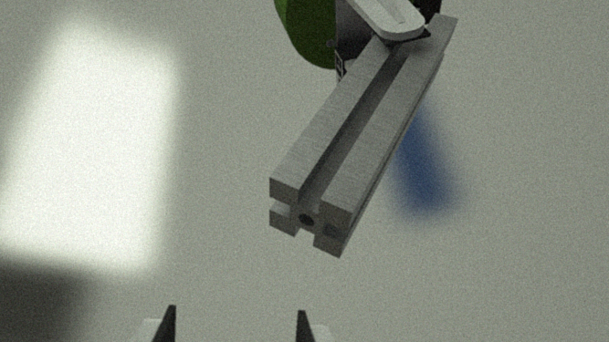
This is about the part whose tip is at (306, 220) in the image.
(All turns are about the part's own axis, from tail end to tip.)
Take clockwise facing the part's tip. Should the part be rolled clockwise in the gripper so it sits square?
No

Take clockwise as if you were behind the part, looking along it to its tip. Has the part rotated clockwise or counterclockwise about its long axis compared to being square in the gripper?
Counterclockwise

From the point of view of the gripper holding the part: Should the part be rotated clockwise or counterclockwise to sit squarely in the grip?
Clockwise

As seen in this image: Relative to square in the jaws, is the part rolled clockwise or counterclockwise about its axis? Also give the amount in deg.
10° clockwise
